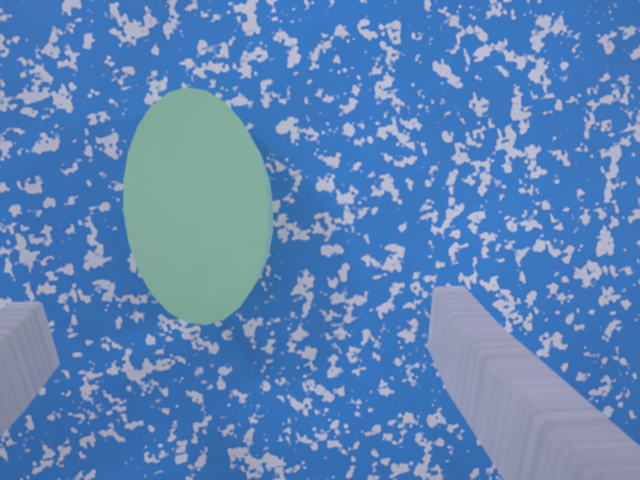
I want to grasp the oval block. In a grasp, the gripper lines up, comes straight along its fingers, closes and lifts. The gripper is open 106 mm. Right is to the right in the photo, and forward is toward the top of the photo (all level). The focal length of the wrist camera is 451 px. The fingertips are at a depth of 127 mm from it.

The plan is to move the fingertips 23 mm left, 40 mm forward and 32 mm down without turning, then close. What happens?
It's held firmly, and lifts cleanly.
